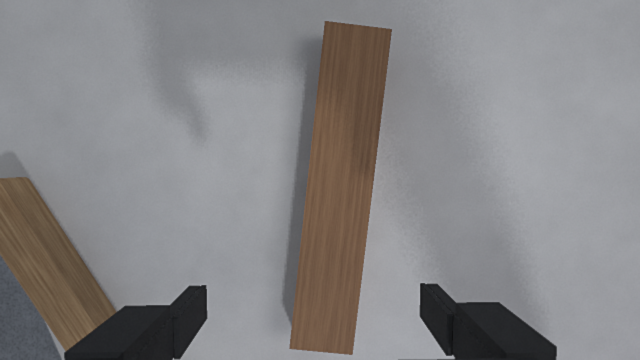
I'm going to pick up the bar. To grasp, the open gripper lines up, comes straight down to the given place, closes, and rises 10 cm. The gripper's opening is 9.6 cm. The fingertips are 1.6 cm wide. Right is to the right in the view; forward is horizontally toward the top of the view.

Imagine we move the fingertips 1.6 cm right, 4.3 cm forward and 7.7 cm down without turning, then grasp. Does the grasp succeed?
Yes.

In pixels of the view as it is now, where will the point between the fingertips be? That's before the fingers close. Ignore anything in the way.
(337, 190)

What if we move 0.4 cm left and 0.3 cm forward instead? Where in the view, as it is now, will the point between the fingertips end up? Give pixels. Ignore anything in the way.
(305, 295)

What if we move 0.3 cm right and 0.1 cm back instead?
(321, 302)

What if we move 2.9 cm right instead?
(377, 300)

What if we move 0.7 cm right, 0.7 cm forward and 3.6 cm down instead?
(326, 259)
